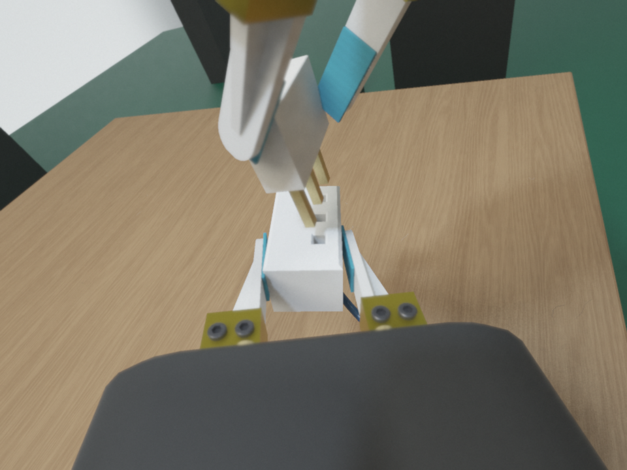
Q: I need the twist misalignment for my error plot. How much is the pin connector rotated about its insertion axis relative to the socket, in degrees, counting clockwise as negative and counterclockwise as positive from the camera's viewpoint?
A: -11.7°
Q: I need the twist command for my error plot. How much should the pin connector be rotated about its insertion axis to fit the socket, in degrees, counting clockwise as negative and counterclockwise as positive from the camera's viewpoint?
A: 11.7°
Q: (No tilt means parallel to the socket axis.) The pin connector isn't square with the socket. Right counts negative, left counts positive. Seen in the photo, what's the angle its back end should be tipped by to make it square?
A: -14.1°
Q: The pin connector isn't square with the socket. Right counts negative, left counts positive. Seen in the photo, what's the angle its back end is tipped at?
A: 14.1°
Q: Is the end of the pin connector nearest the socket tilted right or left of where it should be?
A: right
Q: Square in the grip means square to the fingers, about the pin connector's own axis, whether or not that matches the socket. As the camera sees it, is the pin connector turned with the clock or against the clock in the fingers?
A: against
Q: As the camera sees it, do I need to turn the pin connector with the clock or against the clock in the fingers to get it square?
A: with
